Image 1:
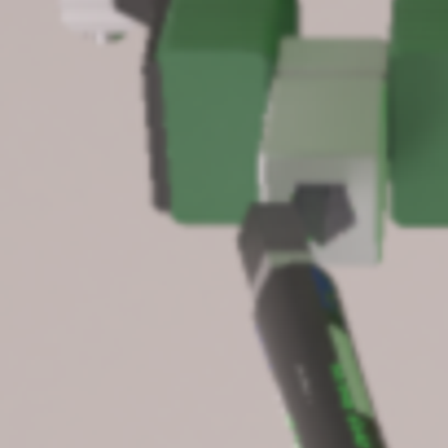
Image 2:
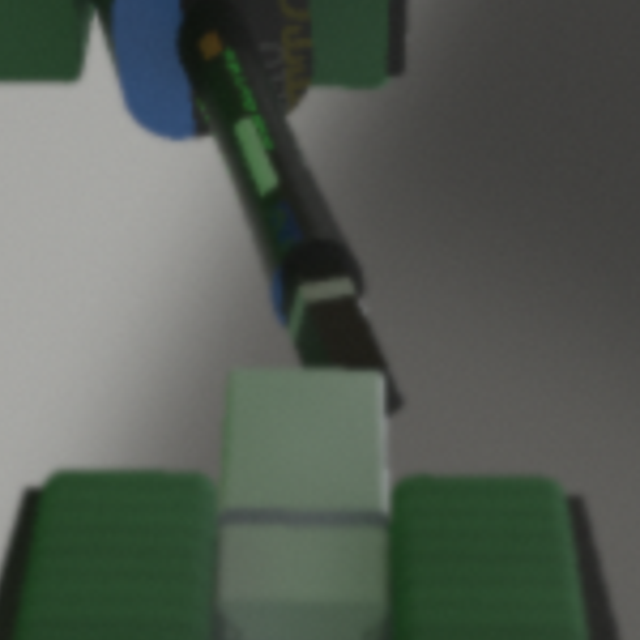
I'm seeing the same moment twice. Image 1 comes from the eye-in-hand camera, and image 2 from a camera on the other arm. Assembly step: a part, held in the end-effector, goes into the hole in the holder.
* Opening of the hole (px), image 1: (321,212)
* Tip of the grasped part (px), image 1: (270,227)
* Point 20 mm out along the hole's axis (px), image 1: (305,334)
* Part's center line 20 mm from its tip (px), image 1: (309,348)
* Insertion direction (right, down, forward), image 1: [0.01, -0.62, 0.78]
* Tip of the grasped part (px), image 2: (364,401)
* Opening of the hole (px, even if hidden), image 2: (304,433)
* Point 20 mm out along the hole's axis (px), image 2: (307,277)
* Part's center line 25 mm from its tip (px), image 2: (287,218)
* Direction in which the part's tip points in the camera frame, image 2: [0.20, 0.56, -0.80]
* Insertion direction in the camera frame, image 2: [-0.01, 0.56, -0.83]
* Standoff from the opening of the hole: 3 mm
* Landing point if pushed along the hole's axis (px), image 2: (364,430)
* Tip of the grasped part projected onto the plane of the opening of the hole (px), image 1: (273,208)
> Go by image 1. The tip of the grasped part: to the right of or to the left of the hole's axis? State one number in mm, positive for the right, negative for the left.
-4
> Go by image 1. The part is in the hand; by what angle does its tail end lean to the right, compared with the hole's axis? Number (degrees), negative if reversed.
12
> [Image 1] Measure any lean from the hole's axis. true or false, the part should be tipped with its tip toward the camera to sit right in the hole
true
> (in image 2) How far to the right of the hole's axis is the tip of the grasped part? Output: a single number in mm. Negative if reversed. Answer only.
4
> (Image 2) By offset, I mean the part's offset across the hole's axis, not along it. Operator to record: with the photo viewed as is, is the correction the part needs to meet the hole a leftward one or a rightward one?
Leftward
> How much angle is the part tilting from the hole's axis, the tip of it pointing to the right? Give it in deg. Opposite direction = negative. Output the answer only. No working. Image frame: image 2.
12
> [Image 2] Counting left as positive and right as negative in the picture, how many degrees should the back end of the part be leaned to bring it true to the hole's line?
-12°
